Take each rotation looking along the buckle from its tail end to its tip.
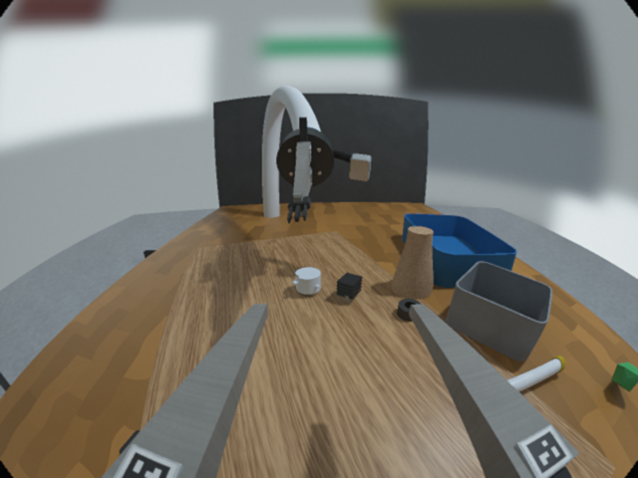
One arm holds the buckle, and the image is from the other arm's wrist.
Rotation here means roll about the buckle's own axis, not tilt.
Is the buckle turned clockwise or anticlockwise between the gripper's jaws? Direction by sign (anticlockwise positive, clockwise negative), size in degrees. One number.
-10
